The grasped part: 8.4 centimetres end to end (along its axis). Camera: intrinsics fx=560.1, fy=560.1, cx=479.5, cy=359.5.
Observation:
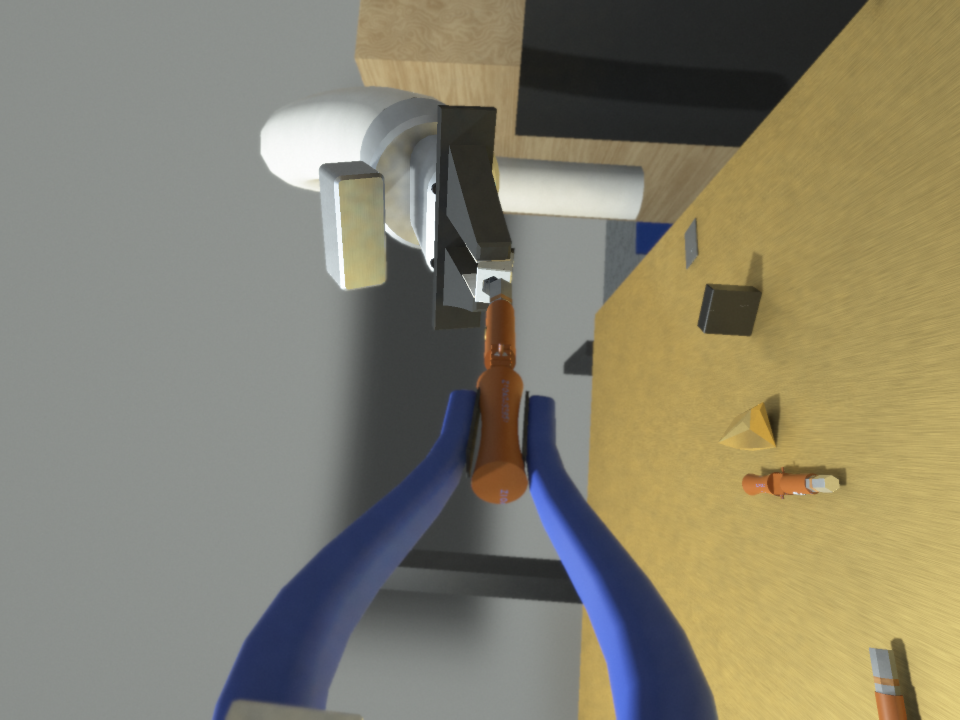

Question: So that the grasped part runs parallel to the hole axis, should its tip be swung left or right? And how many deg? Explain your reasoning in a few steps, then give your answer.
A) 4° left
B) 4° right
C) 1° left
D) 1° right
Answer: Tip at (500,288)
50 mm back along its center line: (500,383)
If it were straight, that would be at (487,371)
The difference has a component of 14.8 px right
At about 3.82 px/mm, that's 14.8 / 3.82 = 3.9 mm
Its tail end leans asin(3.9 / 50) = 4° that way, so its tip points left
Answer: B

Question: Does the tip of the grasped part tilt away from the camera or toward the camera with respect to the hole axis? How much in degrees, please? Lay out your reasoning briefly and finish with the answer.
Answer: Tip at (500,288)
50 mm back along its center line: (500,383)
If it were straight, that would be at (487,371)
The difference has a component of 9.7 px away from the camera
At about 3.14 px/mm, that's 9.7 / 3.14 = 3.1 mm
Its tail end leans asin(3.1 / 50) = 4° that way, so its tip points toward the camera
Answer: 4° toward

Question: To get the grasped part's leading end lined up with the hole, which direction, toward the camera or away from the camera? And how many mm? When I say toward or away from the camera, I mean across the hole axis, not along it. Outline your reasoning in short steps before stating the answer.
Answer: Tip at (500,288), hole at (492,286)
Gap along the axis ≈ 12.6 mm
Pushed straight in, it lands at (503,272)
Its miss has a component of 15.6 px toward the camera
Scale that way ≈ 2.57 px/mm
Offset = 15.6 / 2.57 = 6.1 mm
Answer: 6.1 mm away
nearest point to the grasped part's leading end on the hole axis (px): (489,302)
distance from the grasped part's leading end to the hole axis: 6.6 mm
